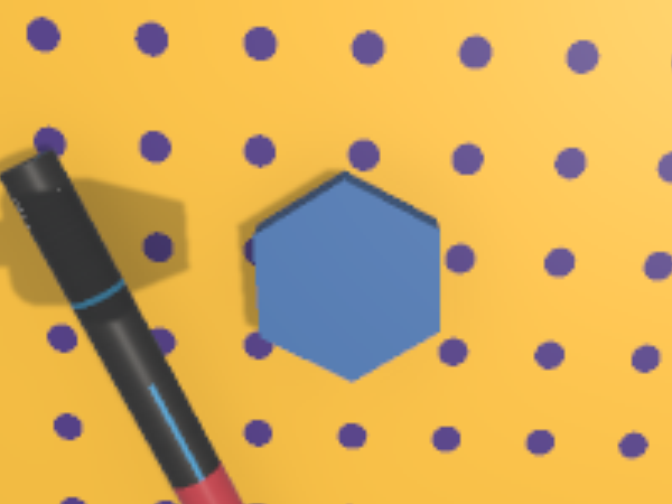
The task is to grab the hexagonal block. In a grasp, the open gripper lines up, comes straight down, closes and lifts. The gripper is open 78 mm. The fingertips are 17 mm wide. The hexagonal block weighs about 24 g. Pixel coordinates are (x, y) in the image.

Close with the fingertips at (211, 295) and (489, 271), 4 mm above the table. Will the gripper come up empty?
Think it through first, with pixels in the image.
Way in: clear.
The fingers overlap it by 9 mm from their tips.
Width at the pads: 50 mm
Once gripped, the pads press on it head-on.
Weight: about 24 g
Center of mass: (348, 277), 2 mm horizontally from the middle of where it's gripped
The pads can hold that.
Answer: No
